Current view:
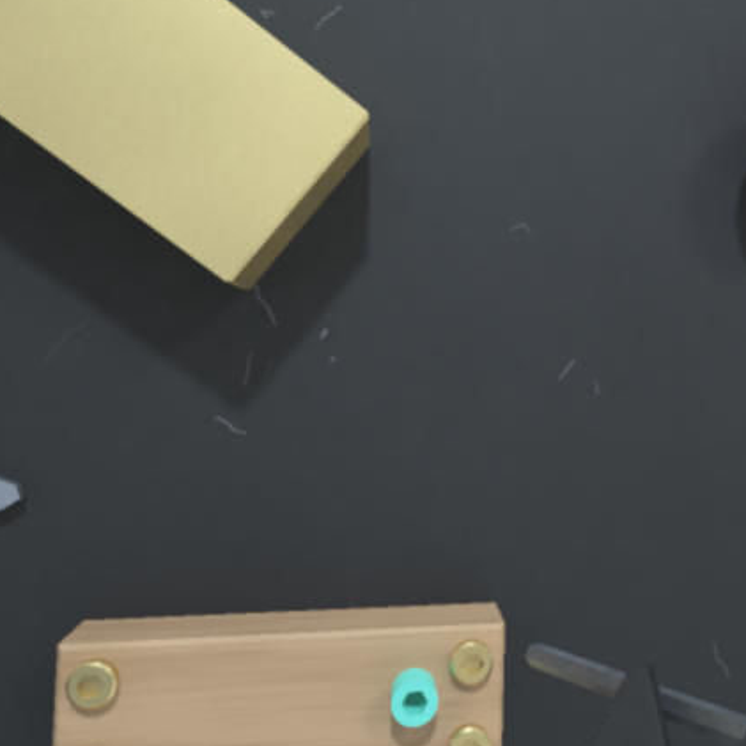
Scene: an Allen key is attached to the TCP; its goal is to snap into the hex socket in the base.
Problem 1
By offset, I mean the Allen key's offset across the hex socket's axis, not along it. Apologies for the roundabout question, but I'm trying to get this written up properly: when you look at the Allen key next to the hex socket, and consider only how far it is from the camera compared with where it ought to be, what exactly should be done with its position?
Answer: Move it farther from the camera
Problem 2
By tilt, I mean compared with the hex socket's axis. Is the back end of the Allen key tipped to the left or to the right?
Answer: right
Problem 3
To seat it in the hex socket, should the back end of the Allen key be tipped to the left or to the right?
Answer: left
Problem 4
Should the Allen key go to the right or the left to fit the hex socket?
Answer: It should go to the left.
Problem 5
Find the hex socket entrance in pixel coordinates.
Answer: (414, 703)
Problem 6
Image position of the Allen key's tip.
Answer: (534, 654)
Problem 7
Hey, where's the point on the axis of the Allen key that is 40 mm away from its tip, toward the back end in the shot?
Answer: (716, 722)
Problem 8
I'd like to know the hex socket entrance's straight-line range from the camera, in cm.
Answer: 15.2 cm
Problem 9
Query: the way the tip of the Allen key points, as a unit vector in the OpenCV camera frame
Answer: [-0.56, 0.13, 0.82]
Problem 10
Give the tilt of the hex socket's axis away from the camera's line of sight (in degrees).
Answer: 21°
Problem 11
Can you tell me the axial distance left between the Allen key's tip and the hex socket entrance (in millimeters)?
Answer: 7.4 mm
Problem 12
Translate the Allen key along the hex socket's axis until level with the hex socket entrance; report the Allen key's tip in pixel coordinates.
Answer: (526, 638)
